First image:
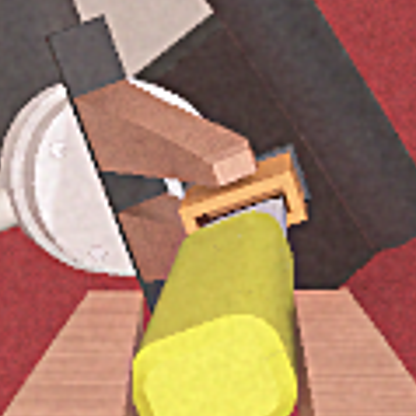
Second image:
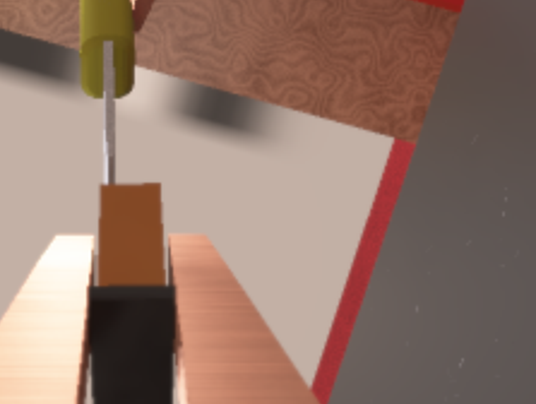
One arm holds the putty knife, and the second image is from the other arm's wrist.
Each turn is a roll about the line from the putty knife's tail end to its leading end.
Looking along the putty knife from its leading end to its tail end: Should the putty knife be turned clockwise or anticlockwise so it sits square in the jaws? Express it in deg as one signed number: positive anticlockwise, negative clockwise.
21
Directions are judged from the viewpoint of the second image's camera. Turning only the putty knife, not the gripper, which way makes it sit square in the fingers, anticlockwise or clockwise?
Anticlockwise
